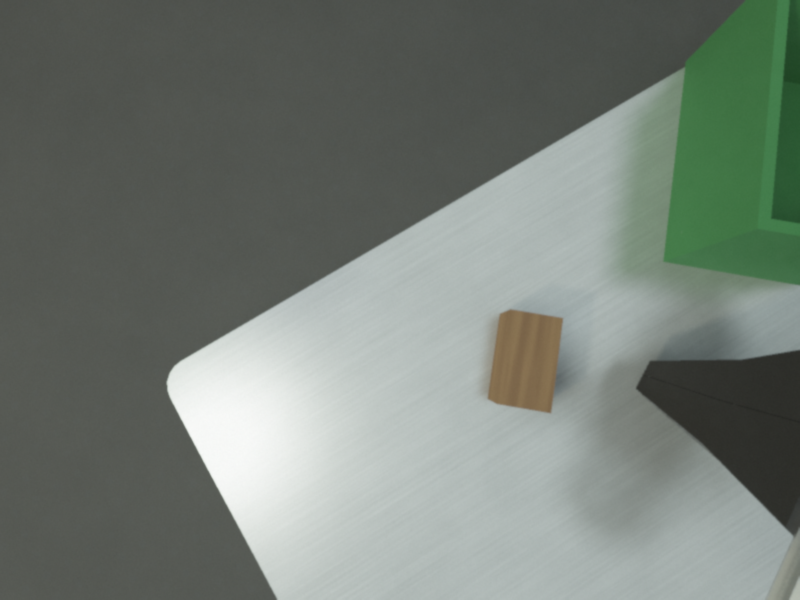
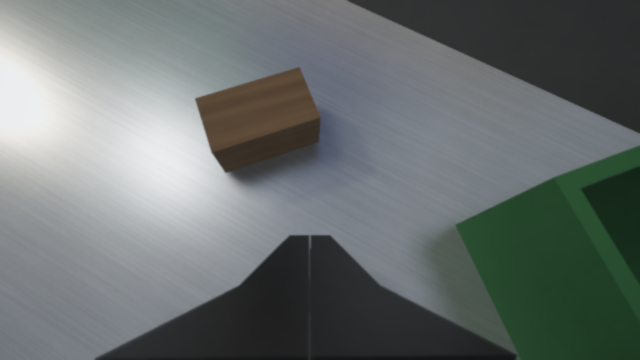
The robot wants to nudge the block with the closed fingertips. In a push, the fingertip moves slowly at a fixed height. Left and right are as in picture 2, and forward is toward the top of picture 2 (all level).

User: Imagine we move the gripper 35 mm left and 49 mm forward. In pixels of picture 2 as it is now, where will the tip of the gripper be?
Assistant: [210, 111]

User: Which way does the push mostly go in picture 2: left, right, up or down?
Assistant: up

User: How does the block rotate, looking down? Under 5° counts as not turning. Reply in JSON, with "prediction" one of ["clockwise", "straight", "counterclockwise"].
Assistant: {"prediction": "clockwise"}

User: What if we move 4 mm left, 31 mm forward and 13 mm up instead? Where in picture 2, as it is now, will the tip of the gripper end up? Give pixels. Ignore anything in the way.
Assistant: [297, 145]

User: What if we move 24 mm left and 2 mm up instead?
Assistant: [231, 253]

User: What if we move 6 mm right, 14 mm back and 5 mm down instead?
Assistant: [330, 300]
